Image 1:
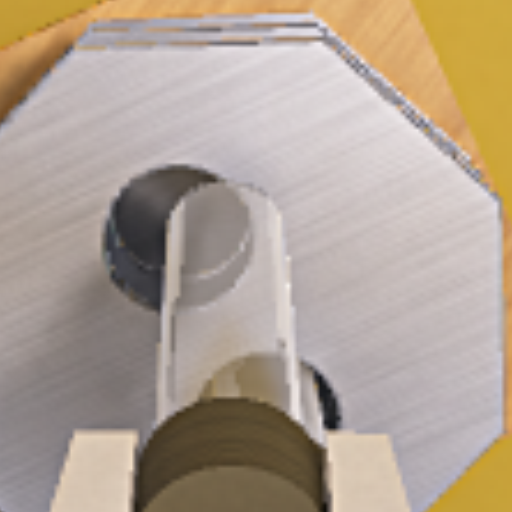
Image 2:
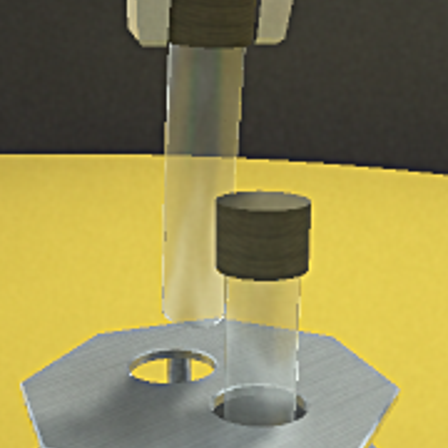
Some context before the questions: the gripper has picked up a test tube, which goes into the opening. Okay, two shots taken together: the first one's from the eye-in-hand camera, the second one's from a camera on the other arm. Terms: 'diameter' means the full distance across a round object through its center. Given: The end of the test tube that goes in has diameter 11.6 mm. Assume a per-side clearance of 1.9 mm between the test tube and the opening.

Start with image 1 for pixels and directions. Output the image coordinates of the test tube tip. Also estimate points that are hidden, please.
(225, 231)
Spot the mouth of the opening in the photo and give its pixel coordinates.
(178, 240)
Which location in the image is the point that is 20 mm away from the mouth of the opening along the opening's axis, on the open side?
(173, 286)
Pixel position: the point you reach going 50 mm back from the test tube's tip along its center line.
(230, 486)
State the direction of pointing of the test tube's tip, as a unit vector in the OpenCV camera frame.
[-0.01, -0.36, 0.93]
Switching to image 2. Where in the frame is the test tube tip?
(193, 313)
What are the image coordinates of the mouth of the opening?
(172, 364)
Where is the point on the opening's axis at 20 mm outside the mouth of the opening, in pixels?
(169, 255)
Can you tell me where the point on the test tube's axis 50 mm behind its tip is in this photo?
(207, 32)
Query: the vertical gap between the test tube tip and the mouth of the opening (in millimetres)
8 mm
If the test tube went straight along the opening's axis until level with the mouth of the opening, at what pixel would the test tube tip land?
(194, 355)
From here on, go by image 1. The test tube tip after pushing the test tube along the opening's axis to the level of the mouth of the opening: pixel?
(225, 214)
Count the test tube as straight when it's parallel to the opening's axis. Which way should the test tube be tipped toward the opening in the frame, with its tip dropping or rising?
dropping
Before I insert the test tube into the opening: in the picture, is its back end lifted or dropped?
Dropped
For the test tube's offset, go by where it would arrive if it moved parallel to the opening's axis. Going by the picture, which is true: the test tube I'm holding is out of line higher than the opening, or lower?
higher
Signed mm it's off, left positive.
-5 mm
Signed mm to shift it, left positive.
5 mm
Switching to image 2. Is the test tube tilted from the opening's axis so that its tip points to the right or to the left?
left
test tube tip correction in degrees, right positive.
3
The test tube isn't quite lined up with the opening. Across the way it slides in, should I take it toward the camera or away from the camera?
toward
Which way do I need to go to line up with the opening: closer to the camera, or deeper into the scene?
Closer to the camera.
